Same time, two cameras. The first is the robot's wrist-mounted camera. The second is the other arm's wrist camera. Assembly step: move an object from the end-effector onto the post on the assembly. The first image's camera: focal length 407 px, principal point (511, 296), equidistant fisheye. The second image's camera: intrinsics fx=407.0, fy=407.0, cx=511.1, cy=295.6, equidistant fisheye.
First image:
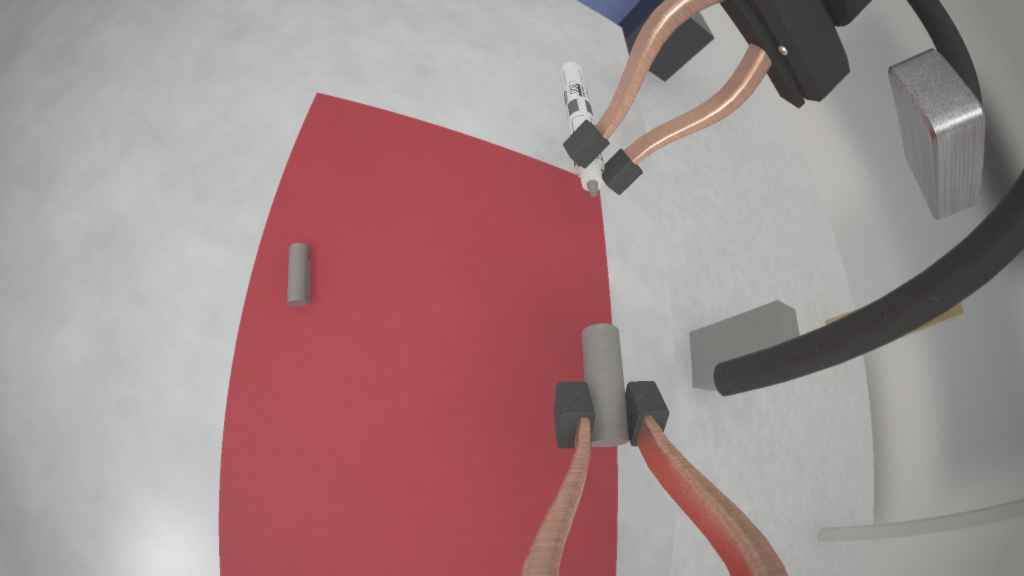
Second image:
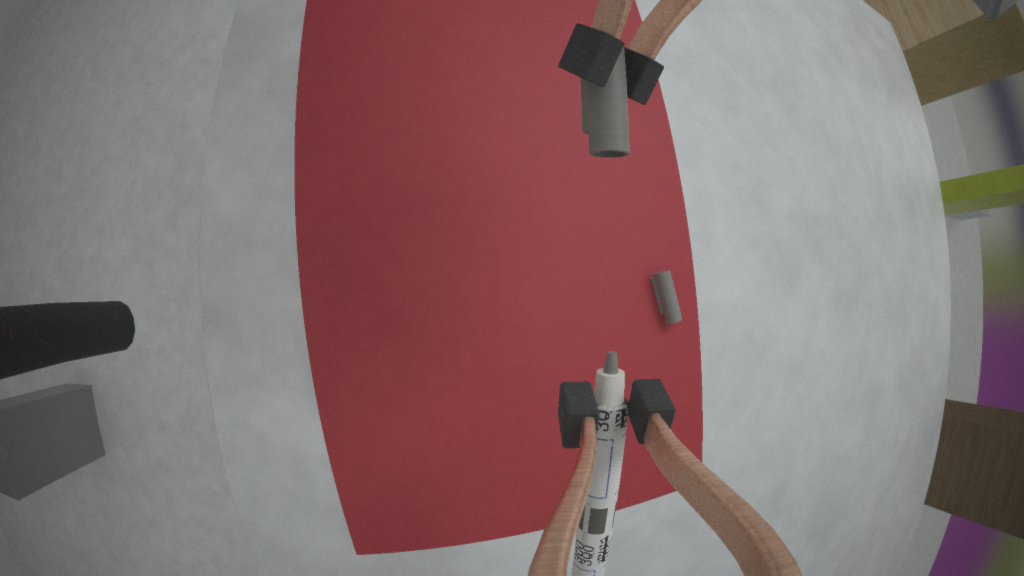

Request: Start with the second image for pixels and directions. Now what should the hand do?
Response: Move the object 2.2 mm to the right and 5.6 mm nearer to the camera. Then guide it straight on.
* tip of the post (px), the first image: (594, 194)
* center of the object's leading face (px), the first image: (600, 331)
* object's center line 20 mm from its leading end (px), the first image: (604, 384)
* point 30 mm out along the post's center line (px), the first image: (601, 246)
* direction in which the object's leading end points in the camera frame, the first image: [0.02, -0.85, 0.53]
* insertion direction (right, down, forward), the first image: [0.02, -0.85, 0.53]
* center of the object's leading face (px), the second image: (609, 154)
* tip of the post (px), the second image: (611, 352)
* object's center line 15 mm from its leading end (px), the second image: (608, 111)
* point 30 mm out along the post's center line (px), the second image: (615, 261)
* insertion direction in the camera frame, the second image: [0.00, 0.99, 0.15]
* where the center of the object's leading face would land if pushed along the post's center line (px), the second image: (605, 347)
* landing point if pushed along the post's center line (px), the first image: (585, 201)
